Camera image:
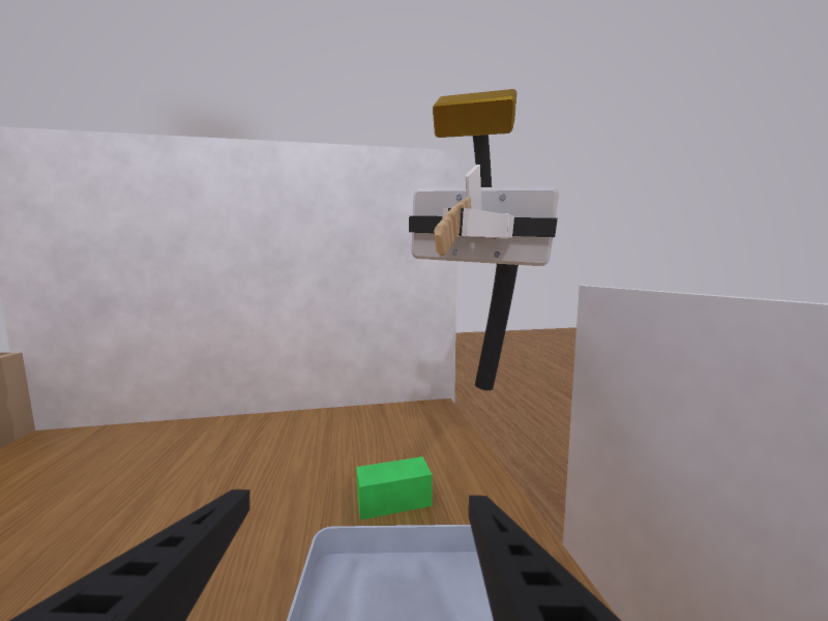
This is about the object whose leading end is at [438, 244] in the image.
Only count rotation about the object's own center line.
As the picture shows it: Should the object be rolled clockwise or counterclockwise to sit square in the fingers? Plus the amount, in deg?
clockwise, 5.4°
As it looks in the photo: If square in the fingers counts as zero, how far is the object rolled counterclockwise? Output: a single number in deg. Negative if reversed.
5.4
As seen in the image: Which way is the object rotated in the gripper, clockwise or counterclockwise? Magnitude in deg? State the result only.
counterclockwise, 5.4°
